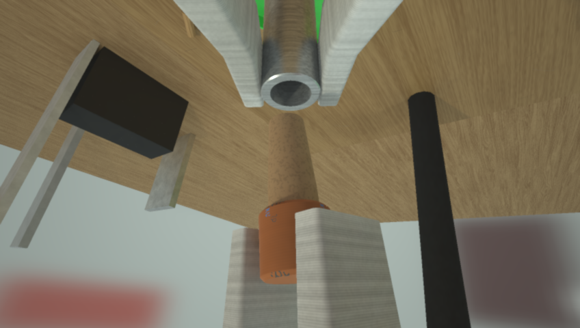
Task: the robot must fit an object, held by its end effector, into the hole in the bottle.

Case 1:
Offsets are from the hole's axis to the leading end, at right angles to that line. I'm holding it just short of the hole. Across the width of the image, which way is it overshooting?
To the left.

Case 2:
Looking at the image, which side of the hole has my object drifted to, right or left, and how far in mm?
Left, 2 mm

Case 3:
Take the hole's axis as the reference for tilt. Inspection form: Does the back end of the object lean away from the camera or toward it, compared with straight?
The back end leans 6° toward the camera.

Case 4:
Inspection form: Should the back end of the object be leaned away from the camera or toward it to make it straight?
The back end should be leaned 6° away from the camera.

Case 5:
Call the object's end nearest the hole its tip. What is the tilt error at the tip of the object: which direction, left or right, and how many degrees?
Left, 4°

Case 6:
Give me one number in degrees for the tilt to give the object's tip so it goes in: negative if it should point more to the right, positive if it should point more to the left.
-4°

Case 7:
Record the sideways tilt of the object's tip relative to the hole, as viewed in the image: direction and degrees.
Left, 4°
